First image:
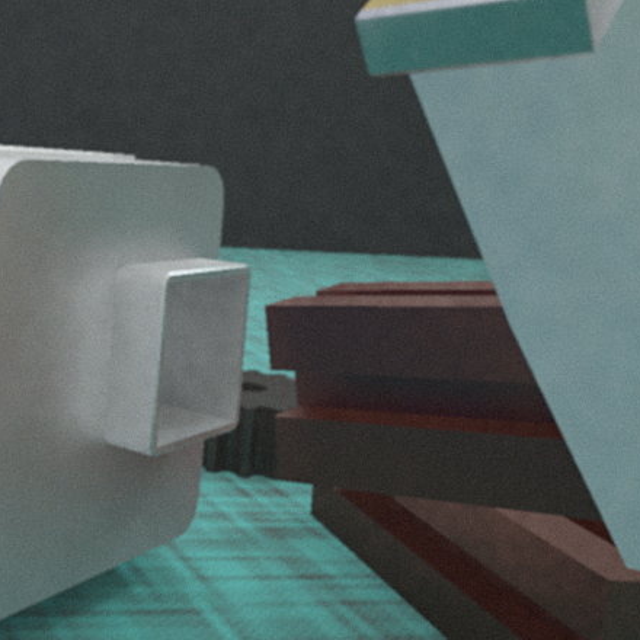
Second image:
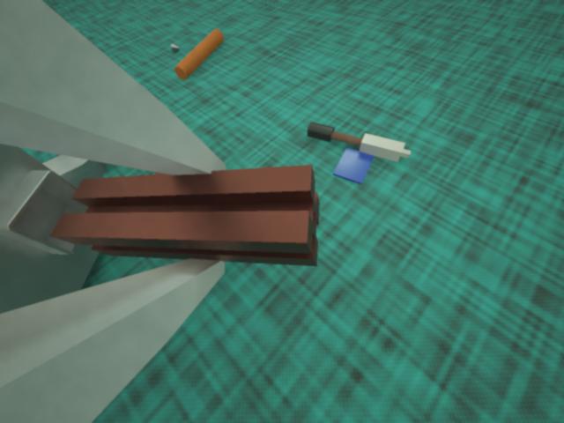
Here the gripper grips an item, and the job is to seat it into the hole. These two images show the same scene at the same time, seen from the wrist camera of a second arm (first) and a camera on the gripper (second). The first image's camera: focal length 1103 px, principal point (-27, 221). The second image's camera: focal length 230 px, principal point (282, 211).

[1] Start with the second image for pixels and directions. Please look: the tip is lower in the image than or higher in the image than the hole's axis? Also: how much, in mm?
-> lower, 2.0 mm
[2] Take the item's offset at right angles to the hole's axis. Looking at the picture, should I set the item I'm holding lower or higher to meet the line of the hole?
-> higher
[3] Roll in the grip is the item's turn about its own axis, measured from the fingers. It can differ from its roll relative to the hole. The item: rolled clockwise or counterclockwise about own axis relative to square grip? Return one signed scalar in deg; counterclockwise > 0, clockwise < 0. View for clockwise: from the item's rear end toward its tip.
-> -27
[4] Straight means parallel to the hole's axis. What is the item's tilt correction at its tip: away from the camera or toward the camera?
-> The tip needs 9° toward the camera.
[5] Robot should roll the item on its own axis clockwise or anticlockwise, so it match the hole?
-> clockwise
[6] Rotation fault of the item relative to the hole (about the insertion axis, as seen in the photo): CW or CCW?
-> CCW
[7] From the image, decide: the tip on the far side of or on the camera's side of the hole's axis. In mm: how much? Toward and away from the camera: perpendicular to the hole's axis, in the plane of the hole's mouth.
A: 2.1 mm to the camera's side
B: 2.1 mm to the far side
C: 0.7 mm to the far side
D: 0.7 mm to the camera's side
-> A
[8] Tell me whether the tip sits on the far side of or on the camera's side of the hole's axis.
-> camera's side
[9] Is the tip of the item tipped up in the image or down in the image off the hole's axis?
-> down
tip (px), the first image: (312, 376)
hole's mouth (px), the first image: (204, 356)
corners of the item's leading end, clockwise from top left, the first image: (264, 305), (342, 282), (356, 439), (279, 481)
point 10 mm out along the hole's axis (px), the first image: (251, 365)
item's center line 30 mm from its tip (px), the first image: (488, 385)
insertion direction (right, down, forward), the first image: [-0.76, -0.10, 0.65]
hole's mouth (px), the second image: (61, 214)
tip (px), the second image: (97, 219)
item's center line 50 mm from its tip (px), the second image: (178, 219)
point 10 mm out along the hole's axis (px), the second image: (78, 214)
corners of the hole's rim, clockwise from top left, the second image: (51, 173), (97, 205), (71, 251), (11, 226)
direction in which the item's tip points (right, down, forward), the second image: [-0.97, 0.01, 0.26]
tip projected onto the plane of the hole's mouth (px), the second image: (57, 218)
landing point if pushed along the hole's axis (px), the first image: (197, 353)
